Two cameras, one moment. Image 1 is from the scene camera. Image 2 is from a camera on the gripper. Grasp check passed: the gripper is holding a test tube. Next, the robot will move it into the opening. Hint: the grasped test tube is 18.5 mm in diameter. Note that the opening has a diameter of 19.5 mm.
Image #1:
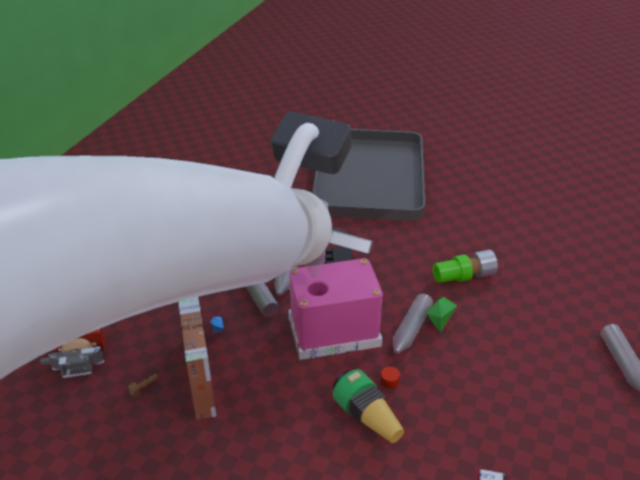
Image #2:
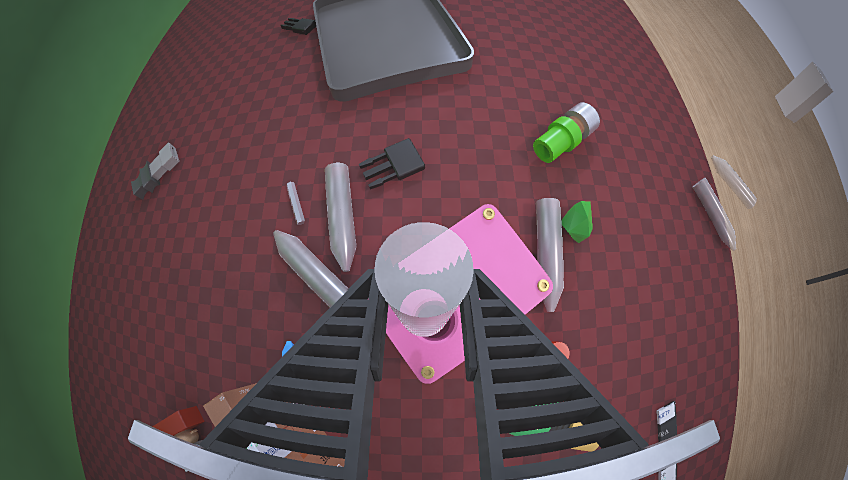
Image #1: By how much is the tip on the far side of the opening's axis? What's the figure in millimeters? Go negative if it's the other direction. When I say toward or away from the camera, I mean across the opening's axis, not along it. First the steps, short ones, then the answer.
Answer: Tip at (313,277), opening at (317,288)
Gap along the axis ≈ 11.2 mm
Pushed straight in, it lands at (313,286)
Its miss has a component of 2.2 px away from the camera
Scale that way ≈ 0.72 px/mm
Offset = 2.2 / 0.72 = 3.1 mm
Final answer: 3.1

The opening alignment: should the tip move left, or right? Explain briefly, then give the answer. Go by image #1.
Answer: Tip at (313,277), opening at (317,288)
Gap along the axis ≈ 11.2 mm
Pushed straight in, it lands at (313,286)
Its miss has a component of 4.1 px left
Scale that way ≈ 1.05 px/mm
Offset = 4.1 / 1.05 = 3.9 mm
Final answer: right

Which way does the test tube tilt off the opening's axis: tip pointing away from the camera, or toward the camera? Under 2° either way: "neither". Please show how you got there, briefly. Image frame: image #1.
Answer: If it were straight, the test tube would be seen about 48° from end-on
It's seen about 53° from end-on
Its tail end leans 53 - 48 = 5° away from the camera, so its tip points toward the camera
Final answer: toward
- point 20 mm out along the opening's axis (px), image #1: (317,272)
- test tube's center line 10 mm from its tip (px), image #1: (313,268)
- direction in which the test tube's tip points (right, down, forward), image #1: [-0.05, 0.82, 0.56]
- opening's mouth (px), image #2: (434,320)
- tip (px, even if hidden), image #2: (424,317)
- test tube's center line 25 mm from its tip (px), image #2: (424,309)
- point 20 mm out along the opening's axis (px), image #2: (435,320)
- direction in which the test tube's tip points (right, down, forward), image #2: [0.00, 0.35, 0.93]
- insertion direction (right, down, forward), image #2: [0.02, 0.27, 0.96]
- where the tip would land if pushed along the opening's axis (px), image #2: (424,318)
